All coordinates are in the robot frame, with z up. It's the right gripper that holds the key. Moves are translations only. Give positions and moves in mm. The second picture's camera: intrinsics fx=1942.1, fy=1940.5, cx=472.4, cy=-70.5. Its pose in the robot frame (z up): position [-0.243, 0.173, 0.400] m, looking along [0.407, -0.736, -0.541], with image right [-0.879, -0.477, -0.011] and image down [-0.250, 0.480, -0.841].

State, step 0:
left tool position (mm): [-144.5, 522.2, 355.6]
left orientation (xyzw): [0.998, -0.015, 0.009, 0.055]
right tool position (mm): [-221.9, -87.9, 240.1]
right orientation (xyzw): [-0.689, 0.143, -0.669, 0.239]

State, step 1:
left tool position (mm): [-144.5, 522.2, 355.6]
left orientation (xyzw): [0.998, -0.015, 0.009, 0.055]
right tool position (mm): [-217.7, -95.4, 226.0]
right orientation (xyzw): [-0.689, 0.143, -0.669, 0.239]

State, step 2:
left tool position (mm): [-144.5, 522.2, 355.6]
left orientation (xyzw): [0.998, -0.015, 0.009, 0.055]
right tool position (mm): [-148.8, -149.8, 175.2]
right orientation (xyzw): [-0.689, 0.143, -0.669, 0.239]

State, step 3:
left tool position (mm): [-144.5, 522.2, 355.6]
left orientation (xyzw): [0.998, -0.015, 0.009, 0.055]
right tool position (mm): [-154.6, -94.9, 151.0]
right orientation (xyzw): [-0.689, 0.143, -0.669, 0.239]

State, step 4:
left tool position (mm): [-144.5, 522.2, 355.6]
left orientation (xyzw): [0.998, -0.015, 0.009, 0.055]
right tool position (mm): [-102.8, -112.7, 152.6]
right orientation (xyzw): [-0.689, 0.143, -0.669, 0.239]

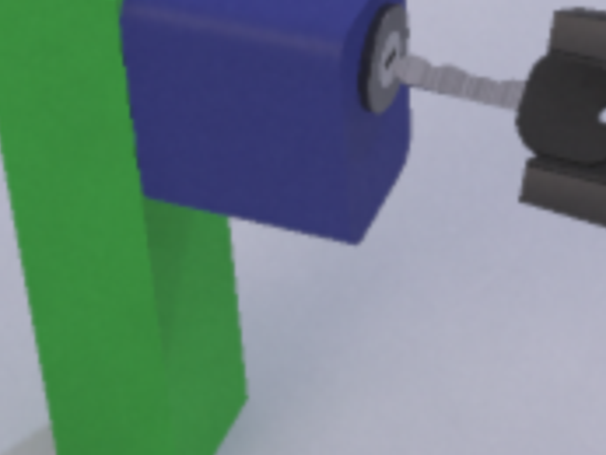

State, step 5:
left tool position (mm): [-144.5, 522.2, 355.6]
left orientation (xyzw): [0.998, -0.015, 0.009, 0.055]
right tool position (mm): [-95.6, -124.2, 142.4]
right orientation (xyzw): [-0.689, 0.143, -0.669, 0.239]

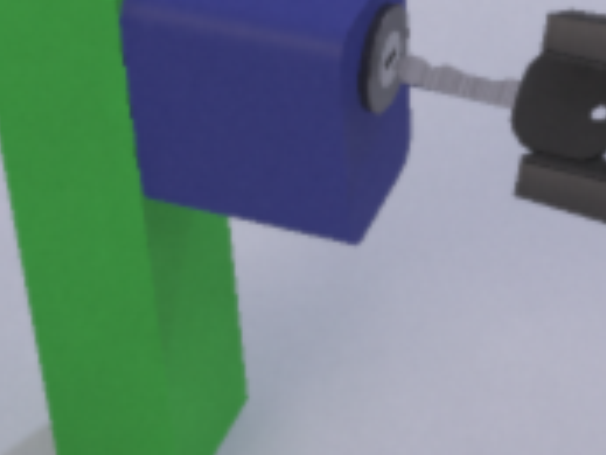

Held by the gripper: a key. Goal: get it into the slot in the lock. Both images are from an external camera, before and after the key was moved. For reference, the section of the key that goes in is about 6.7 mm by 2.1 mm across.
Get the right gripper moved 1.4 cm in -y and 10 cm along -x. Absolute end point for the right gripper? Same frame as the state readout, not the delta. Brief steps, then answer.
Now at [-95.6, -124.2, 142.4]
Move by [-100.0, -14.0, 0.0]
x: -95.6 - 100.0 = -195.6
y: -124.2 - 14.0 = -138.2
z: 142.4 + 0.0 = 142.4
Answer: [-195.6, -138.2, 142.4]
